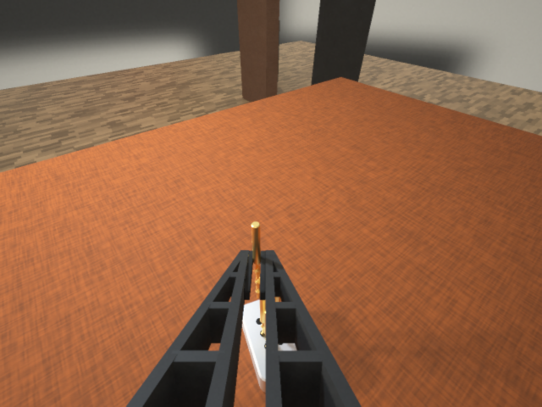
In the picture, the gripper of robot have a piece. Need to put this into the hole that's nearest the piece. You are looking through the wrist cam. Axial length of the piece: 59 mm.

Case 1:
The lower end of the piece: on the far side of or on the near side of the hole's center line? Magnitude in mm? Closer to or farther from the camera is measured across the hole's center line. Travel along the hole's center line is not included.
1 mm to the far side
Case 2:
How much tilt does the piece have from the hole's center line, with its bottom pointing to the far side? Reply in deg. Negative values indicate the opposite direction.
0
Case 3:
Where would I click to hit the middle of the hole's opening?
(259, 321)
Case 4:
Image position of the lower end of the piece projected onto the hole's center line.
(258, 297)
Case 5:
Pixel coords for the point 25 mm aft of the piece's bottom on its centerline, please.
(257, 270)
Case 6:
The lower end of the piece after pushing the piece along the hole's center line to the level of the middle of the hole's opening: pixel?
(259, 320)
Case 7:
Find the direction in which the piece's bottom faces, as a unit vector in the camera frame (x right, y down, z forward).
[0.00, 0.75, 0.66]
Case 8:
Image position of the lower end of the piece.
(258, 295)
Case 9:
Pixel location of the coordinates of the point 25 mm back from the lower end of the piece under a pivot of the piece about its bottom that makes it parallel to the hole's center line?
(257, 270)
